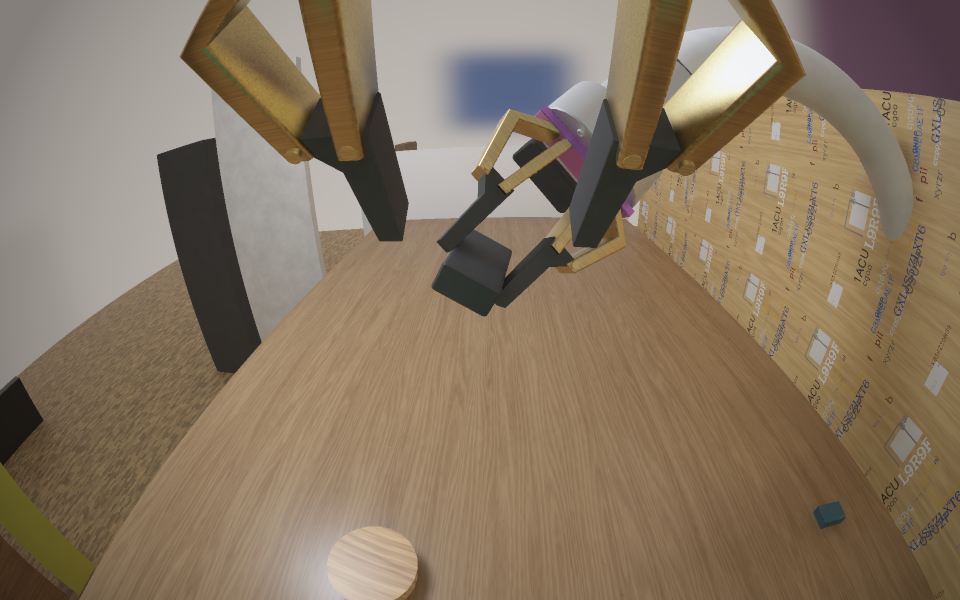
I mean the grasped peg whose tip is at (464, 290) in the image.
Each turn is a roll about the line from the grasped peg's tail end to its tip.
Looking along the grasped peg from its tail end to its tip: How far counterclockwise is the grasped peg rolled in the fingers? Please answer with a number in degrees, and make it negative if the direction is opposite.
-19.4

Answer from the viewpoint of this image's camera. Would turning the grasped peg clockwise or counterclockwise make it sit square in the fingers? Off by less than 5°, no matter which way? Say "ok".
Clockwise
